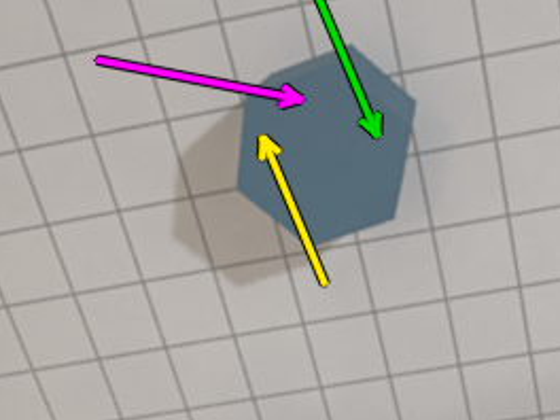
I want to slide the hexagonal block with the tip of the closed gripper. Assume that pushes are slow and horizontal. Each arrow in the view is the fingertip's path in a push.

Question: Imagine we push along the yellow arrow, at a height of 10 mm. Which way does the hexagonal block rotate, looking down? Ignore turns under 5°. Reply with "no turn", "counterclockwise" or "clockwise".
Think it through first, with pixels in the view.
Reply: The push goes from [324, 282] to [263, 138].
In the view, it goes mostly up.
The center of mass is at [330, 143]. Projected to the push's height, it's at [334, 136].
The push's line passes left of the center of mass.
Pushing up, left of the center of mass, turns it clockwise.
Answer: clockwise
